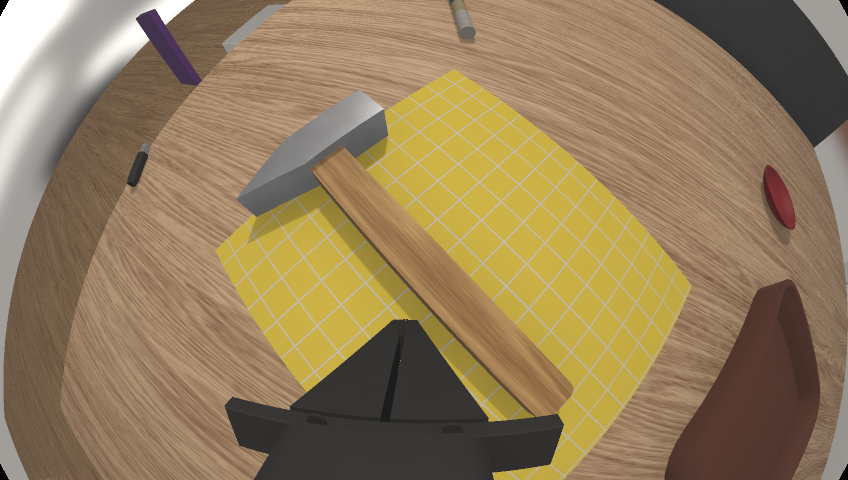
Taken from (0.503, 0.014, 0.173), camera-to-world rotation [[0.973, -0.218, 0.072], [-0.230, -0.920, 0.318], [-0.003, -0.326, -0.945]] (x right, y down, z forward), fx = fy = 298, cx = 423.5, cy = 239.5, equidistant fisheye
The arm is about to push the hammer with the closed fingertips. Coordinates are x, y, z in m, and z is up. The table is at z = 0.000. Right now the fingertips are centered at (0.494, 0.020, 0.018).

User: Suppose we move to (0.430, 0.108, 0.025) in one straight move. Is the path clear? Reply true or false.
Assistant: true

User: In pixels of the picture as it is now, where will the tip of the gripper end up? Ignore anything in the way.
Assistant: (272, 202)

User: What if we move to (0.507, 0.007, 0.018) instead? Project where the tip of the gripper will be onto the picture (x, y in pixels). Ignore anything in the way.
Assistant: (437, 349)
